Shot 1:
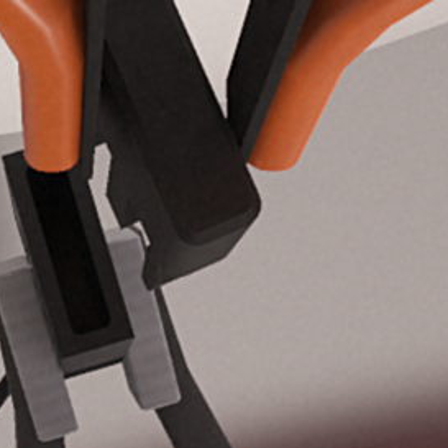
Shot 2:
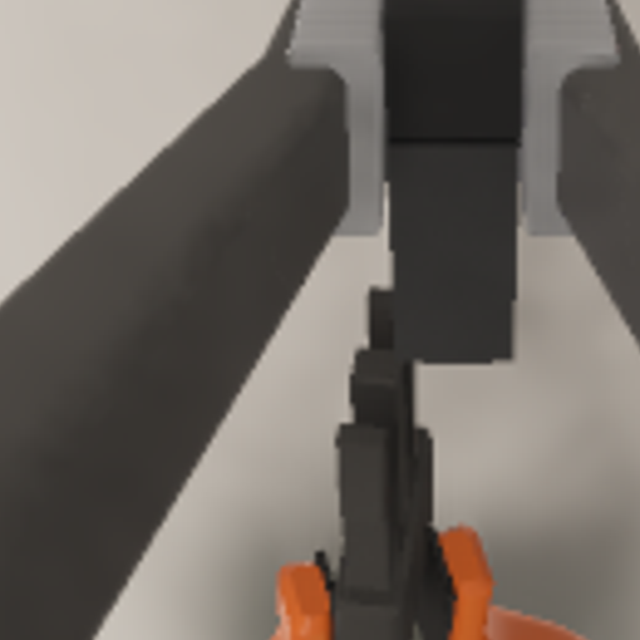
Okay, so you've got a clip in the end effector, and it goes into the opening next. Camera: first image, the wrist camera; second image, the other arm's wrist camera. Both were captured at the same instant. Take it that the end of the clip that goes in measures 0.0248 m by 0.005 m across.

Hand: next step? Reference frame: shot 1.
Roll the clip 7° clockwise, as seen from its back end. Move the clip 8 mm left and 2 mm toward the bottom of the picture. Then slide it straight in.
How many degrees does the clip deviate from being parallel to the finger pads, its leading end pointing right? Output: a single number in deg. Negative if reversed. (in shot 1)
1
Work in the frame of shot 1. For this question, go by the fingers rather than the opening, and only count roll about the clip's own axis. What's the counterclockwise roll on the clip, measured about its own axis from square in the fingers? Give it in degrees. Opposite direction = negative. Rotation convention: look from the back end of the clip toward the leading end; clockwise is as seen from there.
24
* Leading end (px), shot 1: [130, 205]
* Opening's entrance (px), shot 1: [68, 246]
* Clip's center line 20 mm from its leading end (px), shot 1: [141, 161]
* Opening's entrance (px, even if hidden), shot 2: [454, 246]
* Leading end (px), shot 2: [376, 363]
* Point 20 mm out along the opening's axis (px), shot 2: [454, 377]
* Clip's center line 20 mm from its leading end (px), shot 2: [381, 477]
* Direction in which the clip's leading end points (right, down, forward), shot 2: [0.00, -0.80, -0.60]
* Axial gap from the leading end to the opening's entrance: 17 mm
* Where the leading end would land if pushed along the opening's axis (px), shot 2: [370, 250]
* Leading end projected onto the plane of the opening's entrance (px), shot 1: [123, 233]
